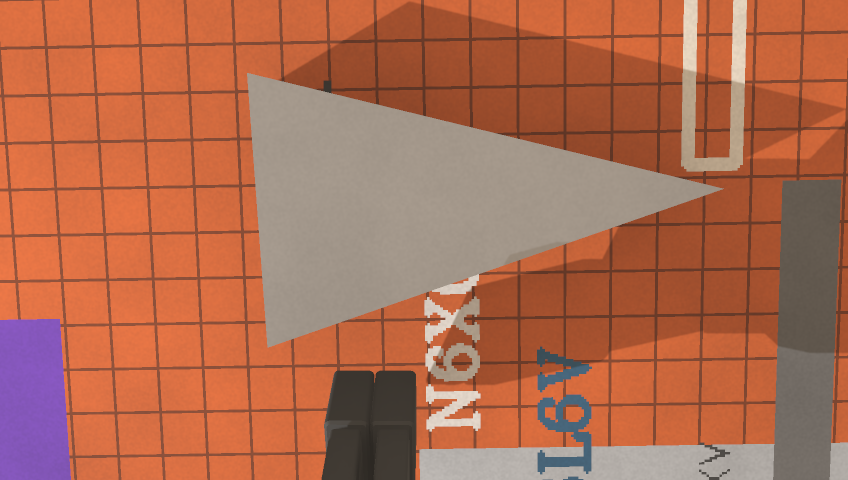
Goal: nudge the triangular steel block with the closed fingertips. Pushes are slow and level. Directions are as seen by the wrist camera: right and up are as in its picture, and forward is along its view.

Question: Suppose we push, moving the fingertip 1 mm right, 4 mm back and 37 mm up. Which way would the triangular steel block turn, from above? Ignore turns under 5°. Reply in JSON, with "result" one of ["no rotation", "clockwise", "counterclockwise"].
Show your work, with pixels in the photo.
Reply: The push goes from (376, 405) to (377, 218).
In the photo, it goes mostly up.
The center of mass is at (413, 202).
The push's line passes left of the center of mass.
Pushing up, left of the center of mass, turns it clockwise.
Answer: {"result": "clockwise"}
